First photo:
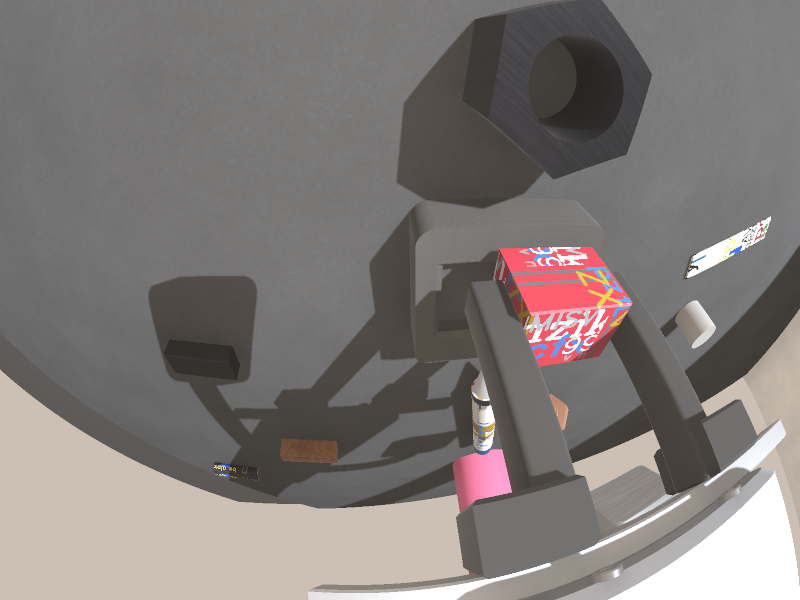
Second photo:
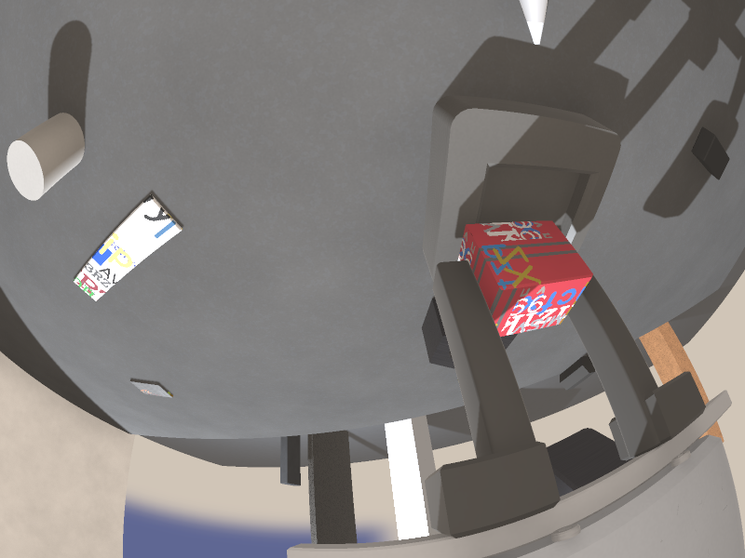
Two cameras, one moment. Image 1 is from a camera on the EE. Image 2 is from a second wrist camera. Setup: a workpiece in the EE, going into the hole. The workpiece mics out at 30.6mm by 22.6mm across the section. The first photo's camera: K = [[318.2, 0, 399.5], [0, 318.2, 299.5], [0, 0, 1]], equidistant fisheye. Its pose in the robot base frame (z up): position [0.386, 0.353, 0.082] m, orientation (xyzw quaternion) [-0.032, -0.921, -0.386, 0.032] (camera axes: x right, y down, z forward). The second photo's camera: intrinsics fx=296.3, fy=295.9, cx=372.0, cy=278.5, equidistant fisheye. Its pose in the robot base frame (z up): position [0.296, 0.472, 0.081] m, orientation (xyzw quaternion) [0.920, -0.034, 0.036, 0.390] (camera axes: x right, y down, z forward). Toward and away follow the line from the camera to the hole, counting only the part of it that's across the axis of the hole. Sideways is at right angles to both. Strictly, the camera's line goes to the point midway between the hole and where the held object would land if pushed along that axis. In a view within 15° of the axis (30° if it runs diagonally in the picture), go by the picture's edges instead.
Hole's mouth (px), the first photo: x=499, y=301
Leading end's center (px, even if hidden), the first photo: x=539, y=276
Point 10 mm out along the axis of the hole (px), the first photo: x=508, y=325
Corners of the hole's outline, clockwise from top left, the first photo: x=444, y=269, x=563, y=261, x=538, y=325, x=438, y=336
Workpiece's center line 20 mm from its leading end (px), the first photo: x=565, y=326
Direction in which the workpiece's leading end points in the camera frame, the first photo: [-0.06, -0.70, 0.71]
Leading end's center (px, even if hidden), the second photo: x=502, y=249
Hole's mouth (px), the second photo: x=536, y=215
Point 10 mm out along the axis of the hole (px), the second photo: x=552, y=235
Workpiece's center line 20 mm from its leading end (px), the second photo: x=530, y=297
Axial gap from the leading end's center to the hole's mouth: 2.0 mm
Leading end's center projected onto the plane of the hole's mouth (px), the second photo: x=500, y=245
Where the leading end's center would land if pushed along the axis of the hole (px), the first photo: x=536, y=272

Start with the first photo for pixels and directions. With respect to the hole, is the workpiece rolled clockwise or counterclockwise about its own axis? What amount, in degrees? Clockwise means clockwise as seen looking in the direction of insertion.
0 degrees

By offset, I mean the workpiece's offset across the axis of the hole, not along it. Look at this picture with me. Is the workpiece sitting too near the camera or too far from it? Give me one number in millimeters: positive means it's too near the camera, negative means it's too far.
+4.4 mm

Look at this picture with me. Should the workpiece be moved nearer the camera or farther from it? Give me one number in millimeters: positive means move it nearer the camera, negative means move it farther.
-4.4 mm

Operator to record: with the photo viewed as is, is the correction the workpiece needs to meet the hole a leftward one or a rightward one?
Leftward

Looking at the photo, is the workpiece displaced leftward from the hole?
No

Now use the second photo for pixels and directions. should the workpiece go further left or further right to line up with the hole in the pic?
further right

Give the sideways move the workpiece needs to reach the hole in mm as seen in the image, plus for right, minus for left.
+15.4 mm

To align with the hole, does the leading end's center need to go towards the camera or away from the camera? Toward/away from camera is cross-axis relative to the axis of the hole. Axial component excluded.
Towards
